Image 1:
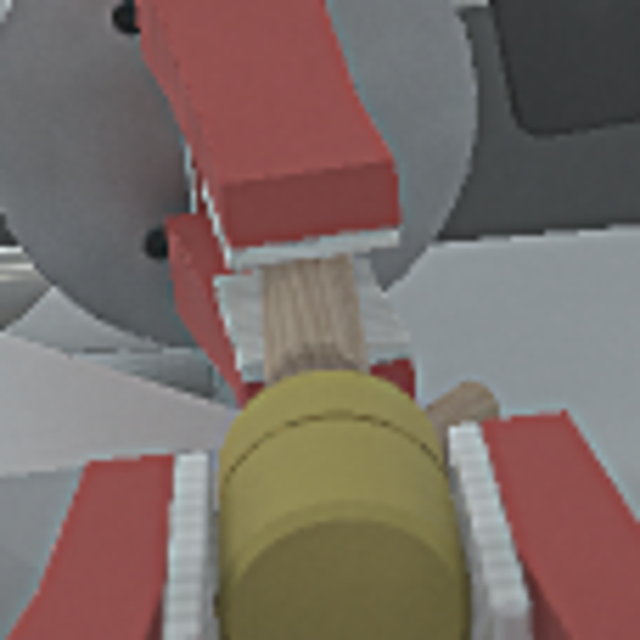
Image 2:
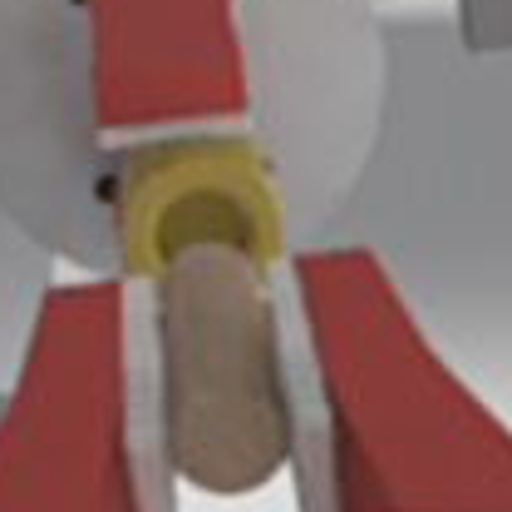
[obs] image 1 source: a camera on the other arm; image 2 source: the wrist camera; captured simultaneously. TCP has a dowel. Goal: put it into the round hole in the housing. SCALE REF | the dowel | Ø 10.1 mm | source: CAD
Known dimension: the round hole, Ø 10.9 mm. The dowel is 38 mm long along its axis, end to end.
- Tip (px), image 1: (319, 394)
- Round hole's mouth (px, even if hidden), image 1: (330, 470)
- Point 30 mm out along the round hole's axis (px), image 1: (316, 333)
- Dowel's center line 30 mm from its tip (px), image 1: (307, 280)
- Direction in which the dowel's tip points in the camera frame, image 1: [0.01, 0.33, -0.94]
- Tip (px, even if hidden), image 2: (209, 286)
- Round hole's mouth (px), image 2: (202, 238)
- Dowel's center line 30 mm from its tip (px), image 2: (224, 404)
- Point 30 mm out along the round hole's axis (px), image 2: (216, 335)
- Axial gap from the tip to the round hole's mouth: 15.5 mm
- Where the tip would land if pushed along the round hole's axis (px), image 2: (202, 241)
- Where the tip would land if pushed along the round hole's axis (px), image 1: (327, 471)
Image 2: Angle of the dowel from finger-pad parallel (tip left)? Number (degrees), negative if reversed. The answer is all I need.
0
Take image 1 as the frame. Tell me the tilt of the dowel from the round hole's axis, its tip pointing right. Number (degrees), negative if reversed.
0
